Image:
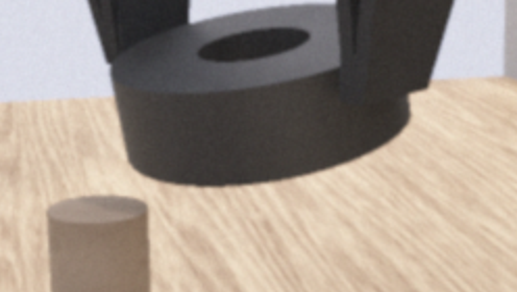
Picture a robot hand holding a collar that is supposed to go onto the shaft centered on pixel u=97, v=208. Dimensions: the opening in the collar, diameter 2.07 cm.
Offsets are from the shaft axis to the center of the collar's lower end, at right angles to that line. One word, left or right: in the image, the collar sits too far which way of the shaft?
right
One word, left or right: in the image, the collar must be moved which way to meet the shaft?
left
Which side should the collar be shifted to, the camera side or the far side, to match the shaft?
The camera side, 27.9 mm.
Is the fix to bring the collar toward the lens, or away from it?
Toward the lens, 27.9 mm.
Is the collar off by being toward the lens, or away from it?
Away from the lens, 27.9 mm.
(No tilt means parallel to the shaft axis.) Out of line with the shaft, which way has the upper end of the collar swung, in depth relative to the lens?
Toward the lens
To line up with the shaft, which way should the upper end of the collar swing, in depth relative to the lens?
Away from the lens
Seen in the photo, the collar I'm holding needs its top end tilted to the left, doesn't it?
No
